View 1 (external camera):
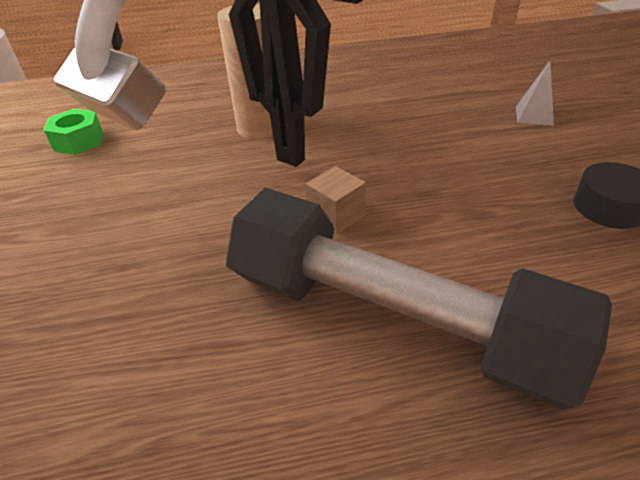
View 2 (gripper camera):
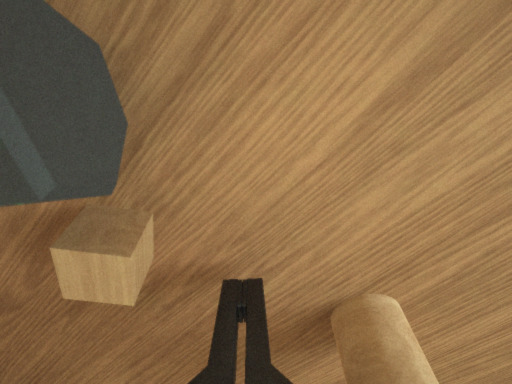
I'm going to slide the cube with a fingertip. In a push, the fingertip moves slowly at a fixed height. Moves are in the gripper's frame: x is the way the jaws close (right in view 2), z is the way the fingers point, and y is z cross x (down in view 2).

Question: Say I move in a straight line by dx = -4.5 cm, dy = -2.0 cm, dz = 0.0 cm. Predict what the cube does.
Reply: It slides along with almost no turn.
